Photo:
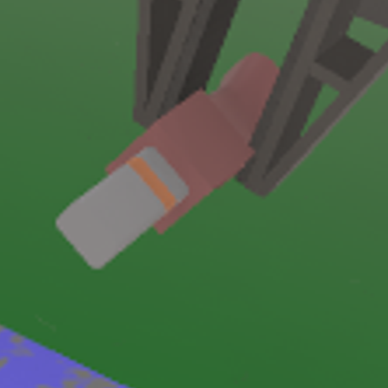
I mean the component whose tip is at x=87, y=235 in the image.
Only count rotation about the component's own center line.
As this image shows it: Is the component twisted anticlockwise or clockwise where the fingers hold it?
Clockwise
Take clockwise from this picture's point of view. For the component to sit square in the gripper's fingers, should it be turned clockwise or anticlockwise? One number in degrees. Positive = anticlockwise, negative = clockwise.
23
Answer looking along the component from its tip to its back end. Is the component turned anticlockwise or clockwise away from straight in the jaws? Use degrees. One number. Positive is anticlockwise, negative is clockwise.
-23
